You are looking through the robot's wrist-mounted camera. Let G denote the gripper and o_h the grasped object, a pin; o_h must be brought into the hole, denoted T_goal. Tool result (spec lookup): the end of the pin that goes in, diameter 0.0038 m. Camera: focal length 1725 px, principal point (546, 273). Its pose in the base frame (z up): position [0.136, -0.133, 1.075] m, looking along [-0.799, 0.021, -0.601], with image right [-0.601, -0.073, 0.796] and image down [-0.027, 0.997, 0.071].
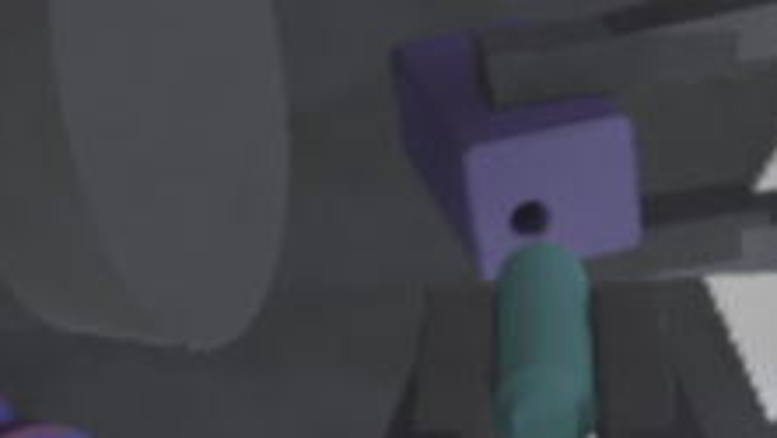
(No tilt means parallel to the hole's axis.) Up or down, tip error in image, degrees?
Down 4°

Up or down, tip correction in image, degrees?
Up 4°

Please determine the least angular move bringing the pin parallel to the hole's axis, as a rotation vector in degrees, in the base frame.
[3, -15, 6]

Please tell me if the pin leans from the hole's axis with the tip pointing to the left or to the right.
Right

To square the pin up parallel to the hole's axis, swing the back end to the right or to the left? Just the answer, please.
Right

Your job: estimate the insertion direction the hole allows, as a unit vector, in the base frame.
[-0.51, -0.37, -0.78]

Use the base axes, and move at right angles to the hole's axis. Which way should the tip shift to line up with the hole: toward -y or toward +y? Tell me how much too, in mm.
0.3 mm -y
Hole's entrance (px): (530, 221)
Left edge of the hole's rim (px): (511, 223)
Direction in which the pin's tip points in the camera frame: [-0.01, -0.36, 0.93]
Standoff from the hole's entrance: 4.6 mm
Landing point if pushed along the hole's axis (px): (530, 223)
